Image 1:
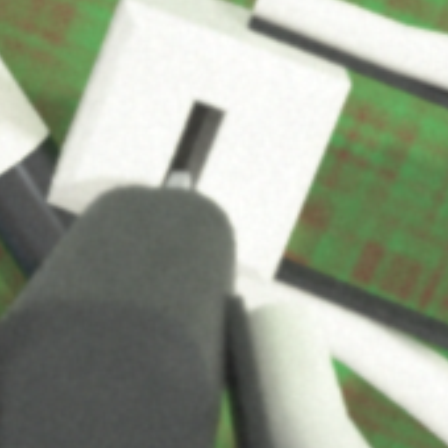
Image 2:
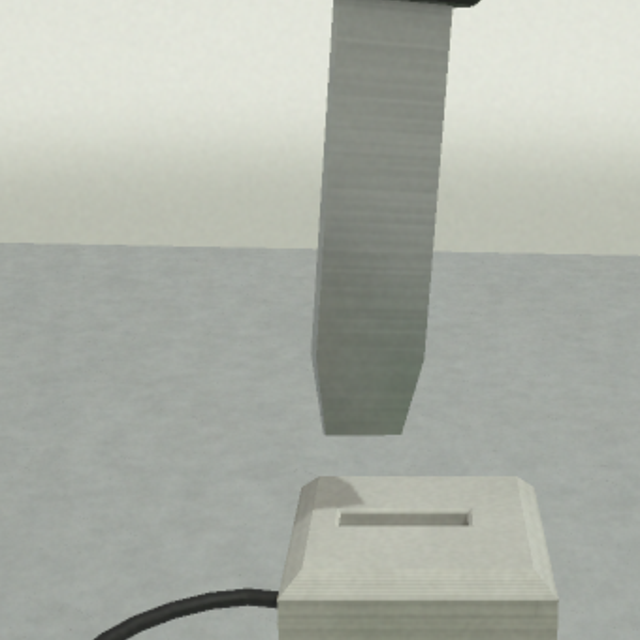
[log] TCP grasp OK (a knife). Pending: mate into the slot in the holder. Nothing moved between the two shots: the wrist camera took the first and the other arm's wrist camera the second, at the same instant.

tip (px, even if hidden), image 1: [183, 212]
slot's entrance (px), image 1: [189, 157]
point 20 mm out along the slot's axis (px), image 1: [189, 199]
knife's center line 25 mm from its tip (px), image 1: [168, 250]
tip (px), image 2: [362, 434]
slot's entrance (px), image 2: [403, 517]
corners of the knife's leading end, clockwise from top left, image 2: [323, 433], [398, 432], [401, 435], [325, 435]
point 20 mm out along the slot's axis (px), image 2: [403, 330]
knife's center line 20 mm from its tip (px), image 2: [376, 236]
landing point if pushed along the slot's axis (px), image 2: [363, 520]
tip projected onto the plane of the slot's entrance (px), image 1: [183, 192]
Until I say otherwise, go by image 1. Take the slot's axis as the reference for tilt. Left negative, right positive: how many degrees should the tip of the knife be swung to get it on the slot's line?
-3°
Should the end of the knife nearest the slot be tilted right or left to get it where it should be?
left
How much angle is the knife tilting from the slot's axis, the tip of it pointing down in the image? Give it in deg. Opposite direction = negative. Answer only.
6
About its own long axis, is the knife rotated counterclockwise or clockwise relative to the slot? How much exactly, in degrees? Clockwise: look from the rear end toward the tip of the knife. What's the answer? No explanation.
19 deg counterclockwise
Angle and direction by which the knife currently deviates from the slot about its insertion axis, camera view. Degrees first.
19° counterclockwise
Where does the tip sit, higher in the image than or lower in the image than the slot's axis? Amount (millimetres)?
4.2 mm lower
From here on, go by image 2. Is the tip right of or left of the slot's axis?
left
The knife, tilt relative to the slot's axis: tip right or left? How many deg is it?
5 deg left
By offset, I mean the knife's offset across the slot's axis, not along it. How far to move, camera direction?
0.7 mm away from the camera.
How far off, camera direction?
0.7 mm too close to the camera.
